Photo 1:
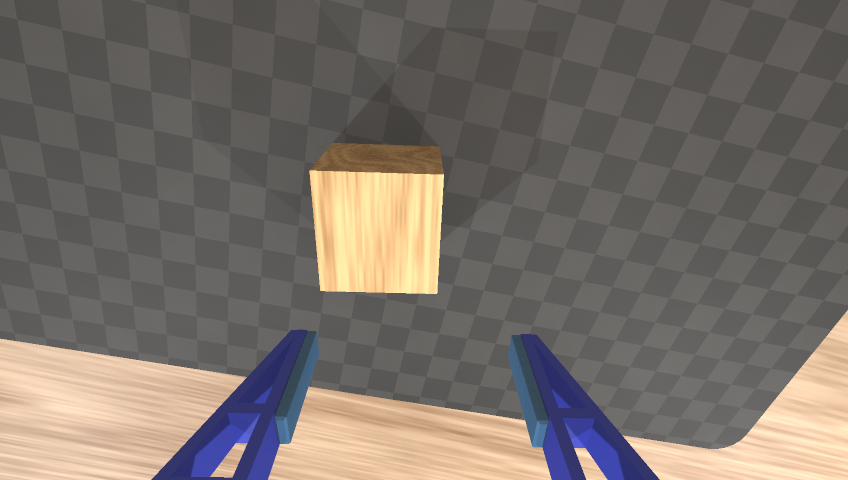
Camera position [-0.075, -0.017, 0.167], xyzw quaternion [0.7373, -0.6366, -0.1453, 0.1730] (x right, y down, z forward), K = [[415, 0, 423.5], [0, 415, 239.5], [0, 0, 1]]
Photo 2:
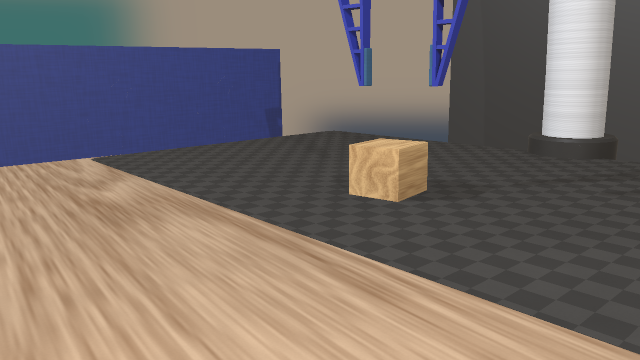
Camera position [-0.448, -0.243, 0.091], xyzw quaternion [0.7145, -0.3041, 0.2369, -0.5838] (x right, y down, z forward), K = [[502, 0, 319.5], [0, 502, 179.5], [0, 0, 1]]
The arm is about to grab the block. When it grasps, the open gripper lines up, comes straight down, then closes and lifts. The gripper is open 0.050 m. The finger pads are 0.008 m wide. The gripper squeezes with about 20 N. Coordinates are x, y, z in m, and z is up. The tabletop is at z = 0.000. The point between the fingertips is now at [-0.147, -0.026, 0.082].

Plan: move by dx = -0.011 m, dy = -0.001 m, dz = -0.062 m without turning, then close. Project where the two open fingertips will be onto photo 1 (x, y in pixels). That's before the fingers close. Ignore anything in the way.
[352, 262] and [475, 265]

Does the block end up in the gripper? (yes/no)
no

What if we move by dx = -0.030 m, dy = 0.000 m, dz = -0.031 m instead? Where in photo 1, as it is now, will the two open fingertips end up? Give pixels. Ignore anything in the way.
[334, 348] and [473, 351]

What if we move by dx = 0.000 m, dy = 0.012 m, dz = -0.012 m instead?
[285, 309] and [461, 313]
